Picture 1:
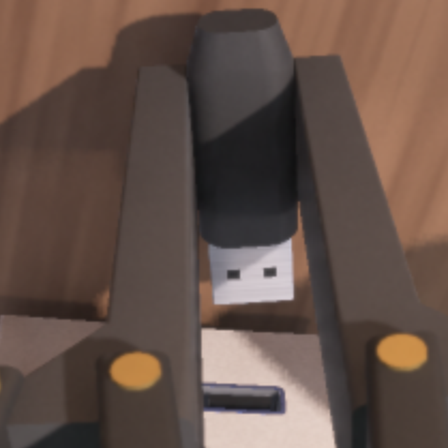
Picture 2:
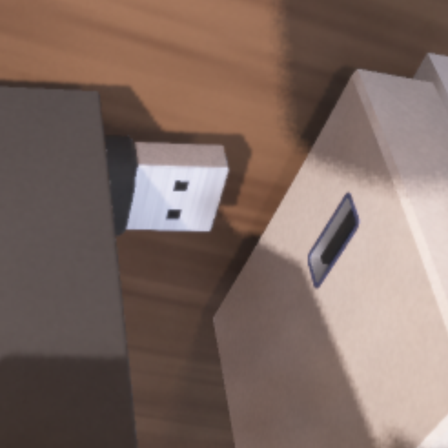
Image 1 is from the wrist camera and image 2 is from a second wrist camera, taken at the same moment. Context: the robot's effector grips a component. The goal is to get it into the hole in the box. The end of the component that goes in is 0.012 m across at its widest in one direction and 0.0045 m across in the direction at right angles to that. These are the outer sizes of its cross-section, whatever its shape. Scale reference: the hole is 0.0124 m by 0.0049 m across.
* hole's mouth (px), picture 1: (240, 398)
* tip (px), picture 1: (252, 294)
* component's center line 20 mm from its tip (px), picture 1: (246, 184)
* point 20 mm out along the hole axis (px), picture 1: (256, 300)
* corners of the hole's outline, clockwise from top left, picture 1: (200, 385), (279, 389), (282, 411), (201, 407)
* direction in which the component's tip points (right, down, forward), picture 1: [0.03, 0.87, 0.48]
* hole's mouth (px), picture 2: (332, 241)
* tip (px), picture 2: (217, 189)
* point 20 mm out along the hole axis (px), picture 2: (193, 224)
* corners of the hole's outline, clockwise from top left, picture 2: (348, 196), (357, 223), (317, 284), (309, 257)
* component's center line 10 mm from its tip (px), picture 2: (142, 186)
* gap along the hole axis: 15.6 mm
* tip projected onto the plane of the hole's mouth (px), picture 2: (322, 203)
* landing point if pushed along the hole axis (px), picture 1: (241, 369)
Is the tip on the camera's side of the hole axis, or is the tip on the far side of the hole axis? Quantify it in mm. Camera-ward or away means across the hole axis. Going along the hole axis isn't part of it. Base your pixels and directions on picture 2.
4.5 mm to the far side
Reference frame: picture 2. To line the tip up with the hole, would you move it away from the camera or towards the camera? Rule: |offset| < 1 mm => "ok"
towards
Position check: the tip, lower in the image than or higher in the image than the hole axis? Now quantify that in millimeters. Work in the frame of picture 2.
4.9 mm higher
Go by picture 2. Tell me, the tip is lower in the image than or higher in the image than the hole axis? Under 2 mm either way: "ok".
higher
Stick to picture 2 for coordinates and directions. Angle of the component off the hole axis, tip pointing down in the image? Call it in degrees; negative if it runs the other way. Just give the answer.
-6.2
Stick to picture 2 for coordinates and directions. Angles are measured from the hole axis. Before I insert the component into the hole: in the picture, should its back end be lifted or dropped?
Lifted
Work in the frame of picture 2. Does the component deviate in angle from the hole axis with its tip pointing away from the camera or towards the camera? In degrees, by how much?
7.0° towards
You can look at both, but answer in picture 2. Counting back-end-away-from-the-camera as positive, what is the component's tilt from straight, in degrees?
7.0 degrees
